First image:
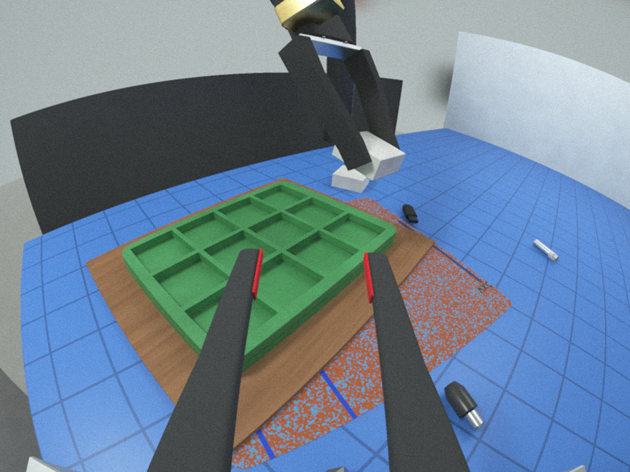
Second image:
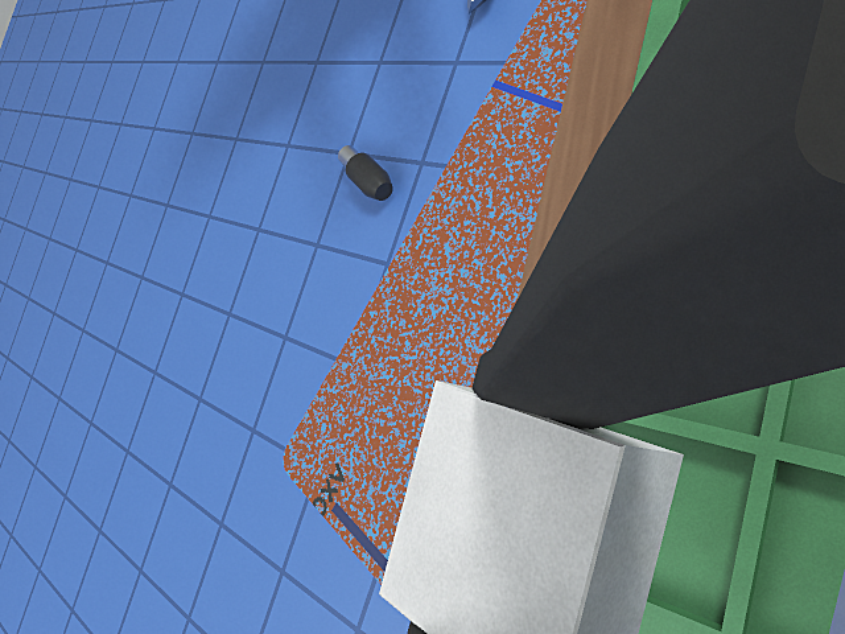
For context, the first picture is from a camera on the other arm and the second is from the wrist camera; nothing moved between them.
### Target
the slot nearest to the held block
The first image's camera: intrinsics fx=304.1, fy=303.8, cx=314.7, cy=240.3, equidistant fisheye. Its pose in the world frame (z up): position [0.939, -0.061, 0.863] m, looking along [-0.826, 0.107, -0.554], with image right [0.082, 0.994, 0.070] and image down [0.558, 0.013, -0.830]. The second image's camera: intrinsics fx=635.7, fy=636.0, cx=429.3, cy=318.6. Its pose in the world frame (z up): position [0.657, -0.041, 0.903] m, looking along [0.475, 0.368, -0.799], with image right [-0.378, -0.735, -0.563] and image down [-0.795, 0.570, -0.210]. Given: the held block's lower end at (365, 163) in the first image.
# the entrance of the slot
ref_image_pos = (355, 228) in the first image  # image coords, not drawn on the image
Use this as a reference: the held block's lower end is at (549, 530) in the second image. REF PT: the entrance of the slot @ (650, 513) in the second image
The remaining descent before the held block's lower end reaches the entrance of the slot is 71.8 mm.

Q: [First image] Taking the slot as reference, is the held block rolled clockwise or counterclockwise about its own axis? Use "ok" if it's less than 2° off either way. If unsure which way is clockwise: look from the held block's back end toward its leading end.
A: clockwise
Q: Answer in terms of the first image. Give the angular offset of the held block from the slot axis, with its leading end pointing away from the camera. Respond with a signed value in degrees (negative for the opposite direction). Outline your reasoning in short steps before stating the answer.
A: If it were straight, the held block would be seen about 72° from end-on
It's seen about 68° from end-on
Its back end leans 72 - 68 = 4° toward the camera, so its leading end points away from the camera
=> 4
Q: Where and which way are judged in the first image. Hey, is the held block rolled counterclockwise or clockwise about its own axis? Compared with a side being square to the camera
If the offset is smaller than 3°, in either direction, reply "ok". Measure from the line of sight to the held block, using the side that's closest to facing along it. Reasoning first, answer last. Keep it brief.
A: Across its leading end, its midline runs from (347, 151) to (385, 175)
Square to the camera, that would run from (342, 154) to (388, 172)
So it's rolled about 27° clockwise
=> clockwise
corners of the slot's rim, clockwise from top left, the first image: (322, 228), (348, 212), (386, 229), (362, 247)
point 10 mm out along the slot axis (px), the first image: (356, 220)
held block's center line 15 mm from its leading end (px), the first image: (371, 149)
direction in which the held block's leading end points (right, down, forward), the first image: [-0.26, 0.73, 0.64]
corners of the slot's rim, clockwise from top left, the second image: (590, 413), (756, 454), (721, 631), (557, 565)
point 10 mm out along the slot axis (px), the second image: (640, 514)
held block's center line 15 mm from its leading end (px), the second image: (502, 530)
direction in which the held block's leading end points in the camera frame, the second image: [0.73, 0.21, 0.65]
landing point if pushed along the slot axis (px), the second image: (649, 517)
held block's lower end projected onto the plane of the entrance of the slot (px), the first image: (355, 228)
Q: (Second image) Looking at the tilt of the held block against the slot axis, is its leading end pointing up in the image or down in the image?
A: down
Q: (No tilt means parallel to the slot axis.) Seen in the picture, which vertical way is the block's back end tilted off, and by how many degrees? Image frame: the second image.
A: Up, 4°
